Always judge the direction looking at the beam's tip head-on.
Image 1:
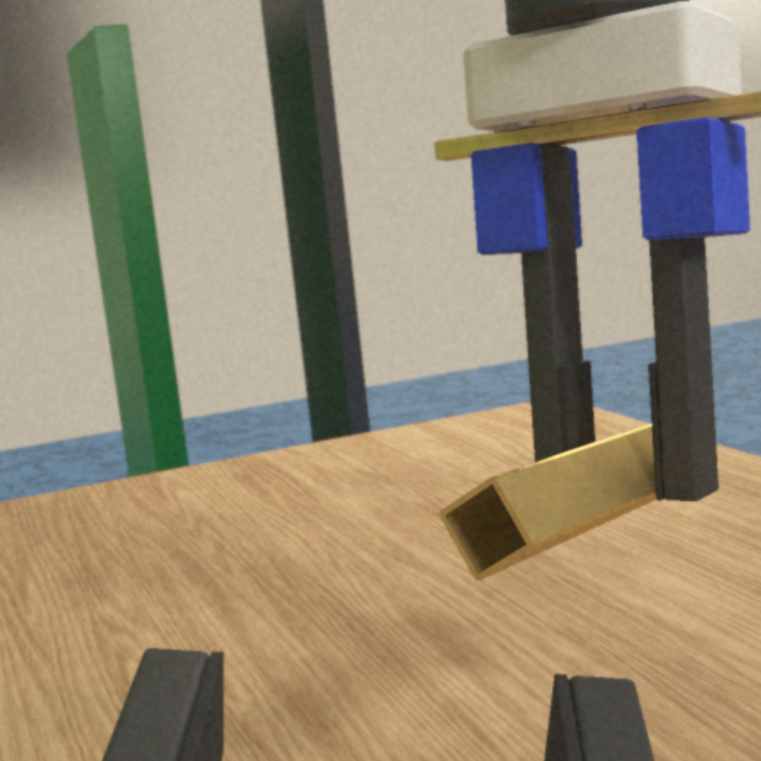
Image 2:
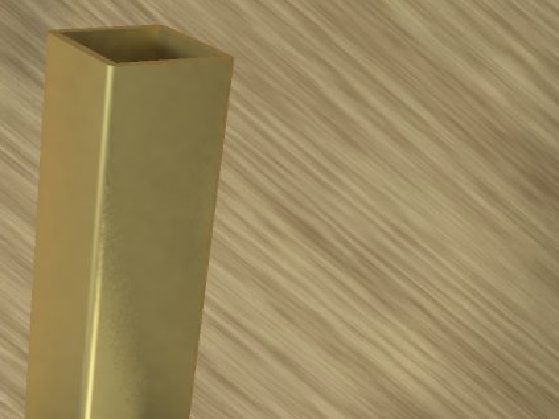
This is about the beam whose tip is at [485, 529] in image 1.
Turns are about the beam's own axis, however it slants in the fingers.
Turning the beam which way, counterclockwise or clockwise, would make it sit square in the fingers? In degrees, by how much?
30 degrees clockwise
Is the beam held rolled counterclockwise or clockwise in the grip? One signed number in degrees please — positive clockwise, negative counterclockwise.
-30
